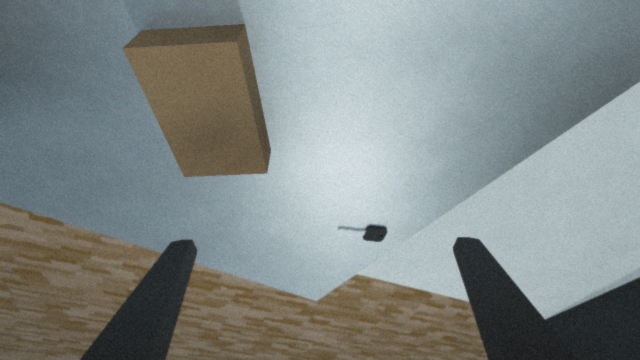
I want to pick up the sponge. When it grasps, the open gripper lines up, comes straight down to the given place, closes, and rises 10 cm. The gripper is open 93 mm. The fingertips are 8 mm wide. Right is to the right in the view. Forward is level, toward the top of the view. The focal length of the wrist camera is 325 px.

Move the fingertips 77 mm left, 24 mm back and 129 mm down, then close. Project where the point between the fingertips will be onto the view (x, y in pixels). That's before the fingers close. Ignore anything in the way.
(212, 107)

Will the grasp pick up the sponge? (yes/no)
yes

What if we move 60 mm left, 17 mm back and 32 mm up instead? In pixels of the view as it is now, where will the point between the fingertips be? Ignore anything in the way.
(140, 358)

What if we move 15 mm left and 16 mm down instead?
(286, 210)

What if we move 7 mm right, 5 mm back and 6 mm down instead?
(342, 237)

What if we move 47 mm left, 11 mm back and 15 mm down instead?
(209, 227)

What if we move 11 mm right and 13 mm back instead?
(353, 263)

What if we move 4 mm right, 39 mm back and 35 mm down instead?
(330, 231)

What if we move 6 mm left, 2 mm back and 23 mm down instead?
(308, 198)

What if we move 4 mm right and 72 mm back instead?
(330, 325)
